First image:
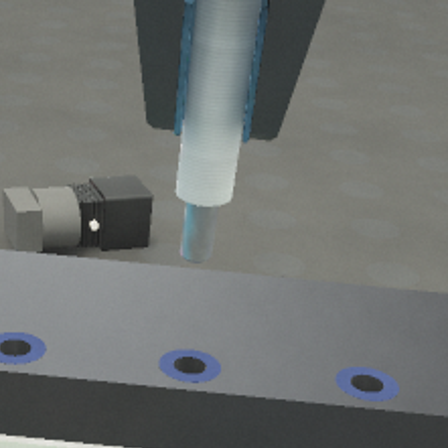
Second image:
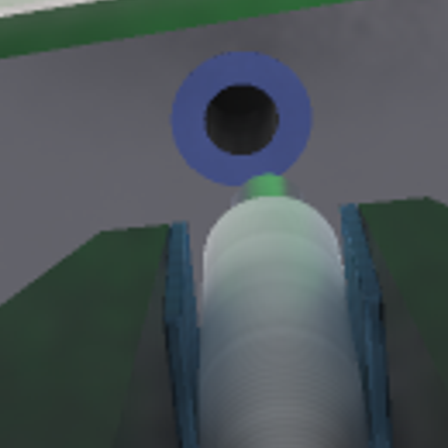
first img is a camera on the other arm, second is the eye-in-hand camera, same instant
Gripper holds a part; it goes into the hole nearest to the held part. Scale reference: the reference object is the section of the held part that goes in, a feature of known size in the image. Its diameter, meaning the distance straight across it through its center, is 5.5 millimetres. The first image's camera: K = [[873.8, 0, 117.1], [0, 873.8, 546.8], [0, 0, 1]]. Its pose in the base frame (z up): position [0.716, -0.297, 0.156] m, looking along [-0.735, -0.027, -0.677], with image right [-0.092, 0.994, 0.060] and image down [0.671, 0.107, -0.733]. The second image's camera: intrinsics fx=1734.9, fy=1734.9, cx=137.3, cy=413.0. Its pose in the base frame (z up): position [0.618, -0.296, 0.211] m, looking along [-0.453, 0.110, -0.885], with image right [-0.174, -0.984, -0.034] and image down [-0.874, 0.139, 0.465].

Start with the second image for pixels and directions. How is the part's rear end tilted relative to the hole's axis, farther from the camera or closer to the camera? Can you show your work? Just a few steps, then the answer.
If it were straight, the part would be seen about 21° from end-on
It's seen about 19° from end-on
Its rear end leans 21 - 19 = 2° closer to the camera, so its tip points farther from the camera
So: Closer

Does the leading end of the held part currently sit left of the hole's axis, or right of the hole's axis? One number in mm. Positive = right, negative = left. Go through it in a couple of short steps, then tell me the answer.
Tip at [268, 207], hole at [241, 120]
Gap along the axis ≈ 20.8 mm
Pushed straight in, it lands at [260, 117]
Its miss has a component of 18.7 px right
Scale that way ≈ 12.06 px/mm
Offset = 18.7 / 12.06 = 1.6 mm
So: 1.6
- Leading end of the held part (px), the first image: [195, 257]
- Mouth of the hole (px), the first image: [189, 365]
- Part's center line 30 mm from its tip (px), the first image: [221, 65]
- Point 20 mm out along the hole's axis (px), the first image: [203, 263]
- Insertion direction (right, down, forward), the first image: [-0.06, 0.73, 0.68]
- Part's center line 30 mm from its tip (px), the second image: [278, 378]
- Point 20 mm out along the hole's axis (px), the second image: [246, 206]
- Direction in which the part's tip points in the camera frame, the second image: [0.05, -0.43, 0.90]
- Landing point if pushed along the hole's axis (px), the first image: [181, 364]

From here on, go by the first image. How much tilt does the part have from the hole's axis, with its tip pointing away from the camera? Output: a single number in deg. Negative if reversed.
2

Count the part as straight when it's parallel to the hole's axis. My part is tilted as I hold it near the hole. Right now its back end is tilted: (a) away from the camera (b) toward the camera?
b
